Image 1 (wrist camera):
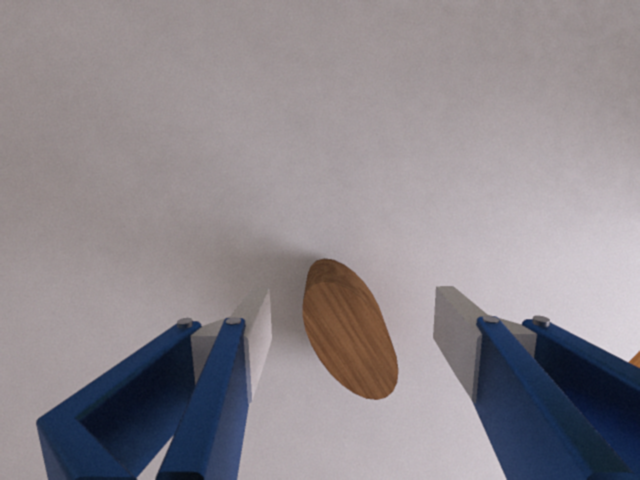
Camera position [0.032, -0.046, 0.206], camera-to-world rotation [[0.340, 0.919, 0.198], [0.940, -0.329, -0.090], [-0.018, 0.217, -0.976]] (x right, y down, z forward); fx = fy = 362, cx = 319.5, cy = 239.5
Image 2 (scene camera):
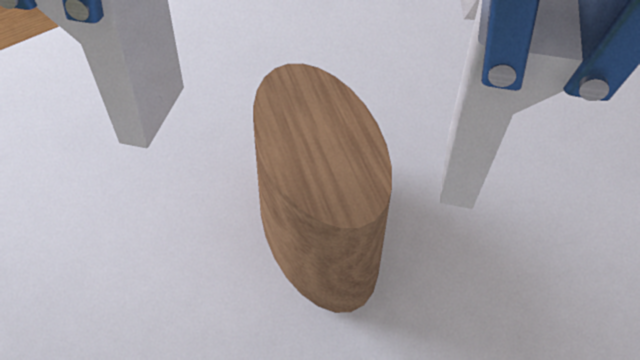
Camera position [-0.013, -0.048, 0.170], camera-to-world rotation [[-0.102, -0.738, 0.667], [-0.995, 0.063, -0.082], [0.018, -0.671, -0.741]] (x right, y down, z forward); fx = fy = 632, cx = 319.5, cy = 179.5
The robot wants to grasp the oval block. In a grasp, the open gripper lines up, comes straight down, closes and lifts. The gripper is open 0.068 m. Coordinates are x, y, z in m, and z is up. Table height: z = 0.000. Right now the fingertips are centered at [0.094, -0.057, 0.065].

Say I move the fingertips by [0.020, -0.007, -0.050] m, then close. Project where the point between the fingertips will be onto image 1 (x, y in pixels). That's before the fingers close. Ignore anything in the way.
[344, 311]

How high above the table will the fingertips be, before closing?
0.015 m

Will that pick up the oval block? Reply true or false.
true

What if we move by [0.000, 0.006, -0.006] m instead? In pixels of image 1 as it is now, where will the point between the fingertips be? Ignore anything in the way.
[365, 303]

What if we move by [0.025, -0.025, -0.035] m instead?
[318, 342]
